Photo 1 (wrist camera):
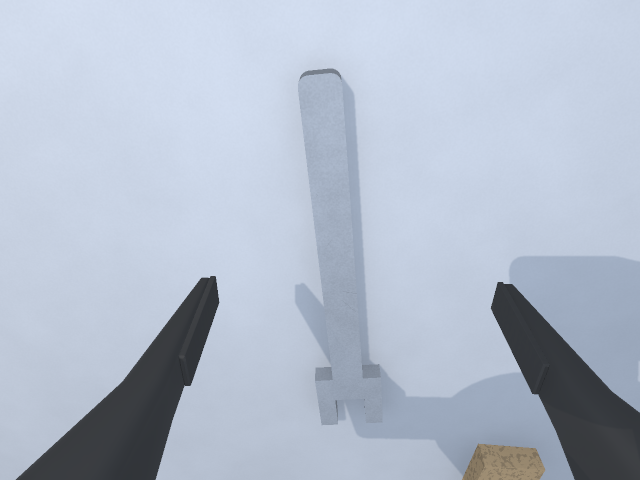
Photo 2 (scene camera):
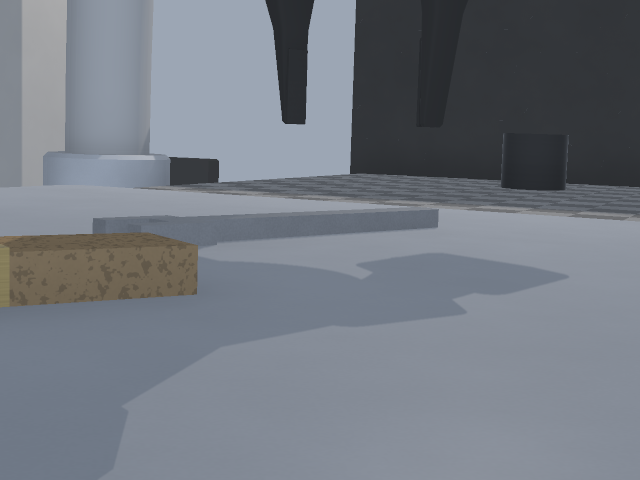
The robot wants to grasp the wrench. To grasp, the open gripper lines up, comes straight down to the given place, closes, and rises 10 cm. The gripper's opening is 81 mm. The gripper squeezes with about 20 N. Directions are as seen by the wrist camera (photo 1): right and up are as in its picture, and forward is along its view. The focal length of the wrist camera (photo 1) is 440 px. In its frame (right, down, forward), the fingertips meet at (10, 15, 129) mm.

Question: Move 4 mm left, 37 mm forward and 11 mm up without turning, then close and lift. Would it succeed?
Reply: Yes

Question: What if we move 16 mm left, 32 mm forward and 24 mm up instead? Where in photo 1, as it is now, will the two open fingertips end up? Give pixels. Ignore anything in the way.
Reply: (193, 212) and (415, 217)

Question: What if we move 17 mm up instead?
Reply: (218, 232) and (493, 238)

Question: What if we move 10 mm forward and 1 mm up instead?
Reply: (225, 282) and (480, 287)
